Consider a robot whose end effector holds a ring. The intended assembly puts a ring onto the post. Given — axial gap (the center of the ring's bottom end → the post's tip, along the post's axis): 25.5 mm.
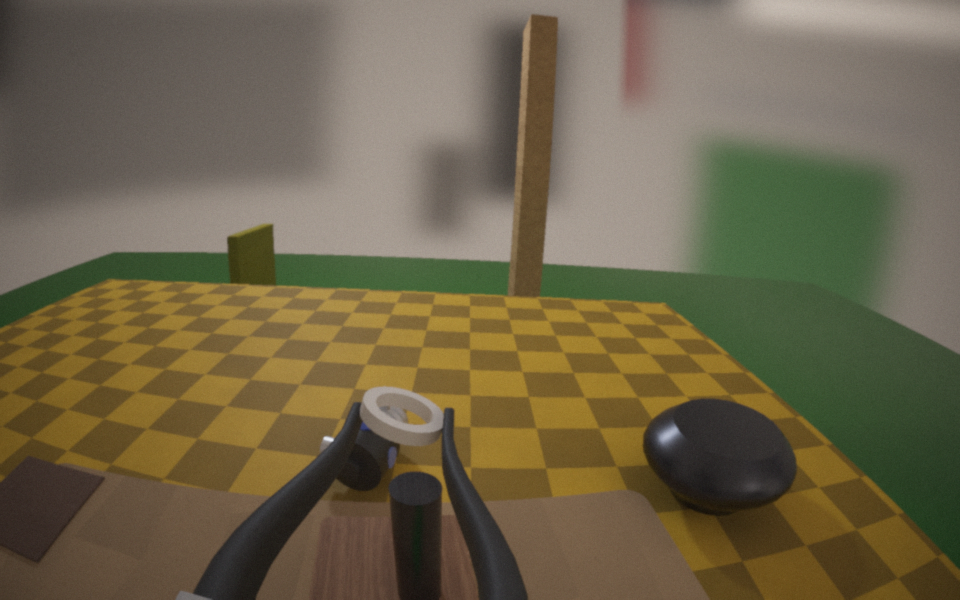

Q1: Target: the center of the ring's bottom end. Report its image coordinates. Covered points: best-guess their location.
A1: (400,421)

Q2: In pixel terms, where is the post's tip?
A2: (415,487)

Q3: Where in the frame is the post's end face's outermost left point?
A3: (388,487)

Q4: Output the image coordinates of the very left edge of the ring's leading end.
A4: (359,410)

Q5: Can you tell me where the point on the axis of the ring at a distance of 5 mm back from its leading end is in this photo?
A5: (404,409)

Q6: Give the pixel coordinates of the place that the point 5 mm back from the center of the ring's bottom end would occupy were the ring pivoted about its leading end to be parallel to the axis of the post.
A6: (400,409)

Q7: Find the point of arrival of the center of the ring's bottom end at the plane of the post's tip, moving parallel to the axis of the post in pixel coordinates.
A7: (402,480)

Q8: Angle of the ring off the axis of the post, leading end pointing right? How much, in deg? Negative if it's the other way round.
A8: -17.2

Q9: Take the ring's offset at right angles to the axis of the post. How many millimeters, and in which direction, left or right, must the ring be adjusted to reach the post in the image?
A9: 4.5 mm, right

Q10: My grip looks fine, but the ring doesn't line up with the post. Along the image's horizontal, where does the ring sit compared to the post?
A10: To the left of it.

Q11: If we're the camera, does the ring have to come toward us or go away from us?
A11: toward us

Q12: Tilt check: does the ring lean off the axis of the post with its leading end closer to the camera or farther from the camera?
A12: Closer
